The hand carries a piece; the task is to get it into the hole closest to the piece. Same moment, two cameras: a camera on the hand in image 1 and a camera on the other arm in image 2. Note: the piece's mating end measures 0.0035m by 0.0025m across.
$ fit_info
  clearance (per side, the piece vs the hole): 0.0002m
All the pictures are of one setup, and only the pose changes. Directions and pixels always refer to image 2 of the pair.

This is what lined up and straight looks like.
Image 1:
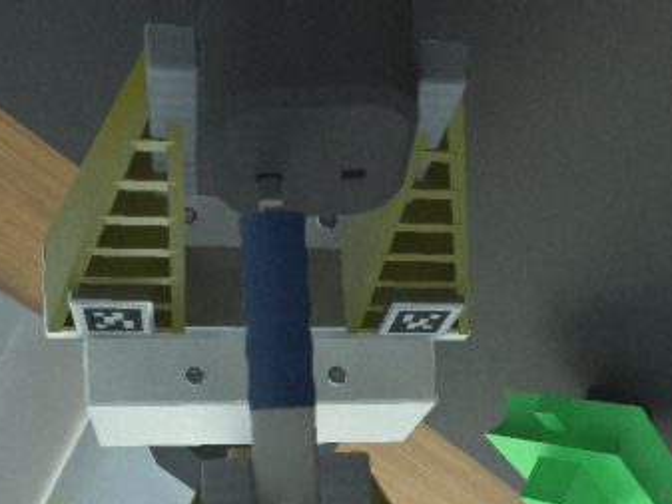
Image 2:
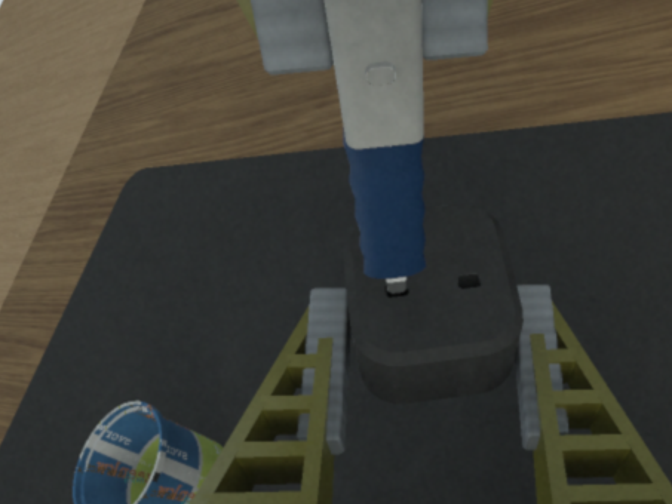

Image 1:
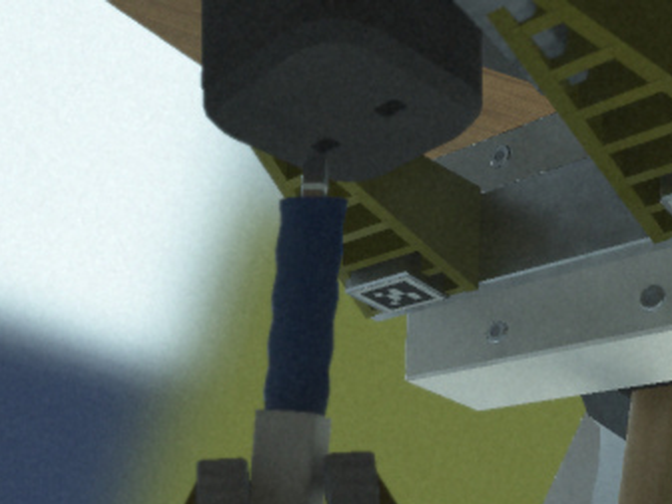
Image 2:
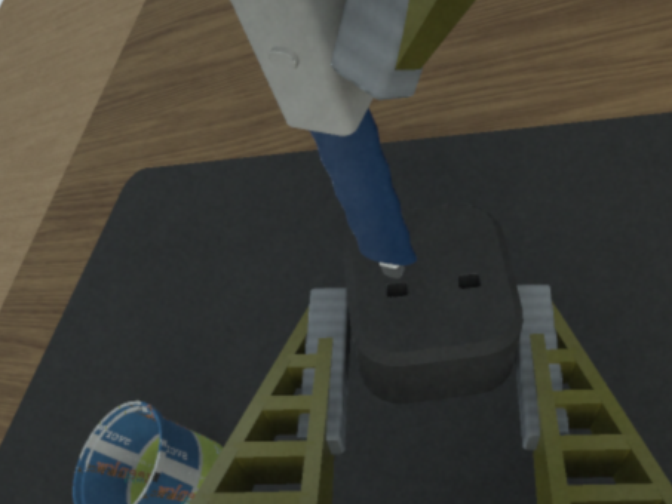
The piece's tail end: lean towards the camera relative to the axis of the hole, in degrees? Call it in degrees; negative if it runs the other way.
1

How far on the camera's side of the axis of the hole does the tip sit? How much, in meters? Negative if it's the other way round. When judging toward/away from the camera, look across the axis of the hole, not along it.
-0.002
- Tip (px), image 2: (395, 274)
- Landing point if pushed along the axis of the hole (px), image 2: (396, 281)
